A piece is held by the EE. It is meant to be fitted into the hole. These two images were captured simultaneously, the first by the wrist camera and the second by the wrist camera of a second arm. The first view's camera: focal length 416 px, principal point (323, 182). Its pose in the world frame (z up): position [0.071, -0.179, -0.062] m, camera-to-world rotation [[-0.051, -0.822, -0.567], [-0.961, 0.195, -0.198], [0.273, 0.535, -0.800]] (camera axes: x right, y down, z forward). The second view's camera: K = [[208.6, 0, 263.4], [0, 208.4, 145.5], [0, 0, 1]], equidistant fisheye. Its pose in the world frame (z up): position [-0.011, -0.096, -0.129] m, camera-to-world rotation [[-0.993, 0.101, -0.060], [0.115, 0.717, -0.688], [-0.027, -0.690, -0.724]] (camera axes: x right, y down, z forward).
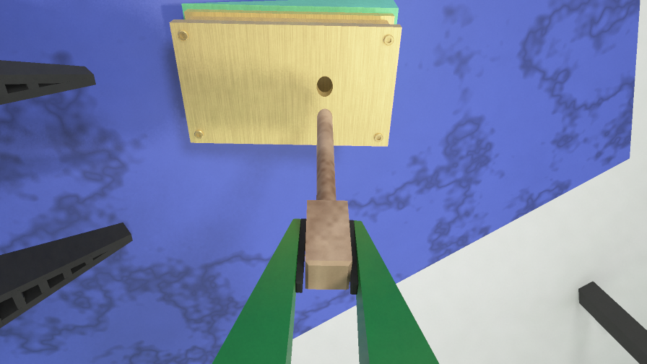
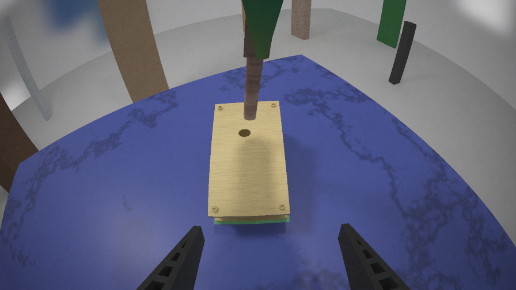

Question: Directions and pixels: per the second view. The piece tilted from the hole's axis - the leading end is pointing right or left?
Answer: left

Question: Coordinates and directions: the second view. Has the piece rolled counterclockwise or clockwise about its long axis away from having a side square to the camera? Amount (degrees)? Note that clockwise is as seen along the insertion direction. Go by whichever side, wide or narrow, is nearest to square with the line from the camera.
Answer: counterclockwise, 4°

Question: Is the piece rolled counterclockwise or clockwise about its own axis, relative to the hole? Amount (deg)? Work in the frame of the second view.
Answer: clockwise, 1°
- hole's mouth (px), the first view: (324, 86)
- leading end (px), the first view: (324, 117)
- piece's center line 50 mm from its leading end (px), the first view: (326, 191)
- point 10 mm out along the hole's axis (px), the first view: (324, 94)
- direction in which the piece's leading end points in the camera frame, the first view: [-0.01, -0.65, 0.76]
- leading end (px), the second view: (249, 117)
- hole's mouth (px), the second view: (244, 132)
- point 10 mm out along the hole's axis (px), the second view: (243, 126)
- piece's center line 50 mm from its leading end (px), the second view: (254, 66)
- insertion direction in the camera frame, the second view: [0.01, 0.46, 0.89]
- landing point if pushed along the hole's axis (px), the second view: (251, 132)
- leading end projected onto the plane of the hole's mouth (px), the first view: (324, 98)
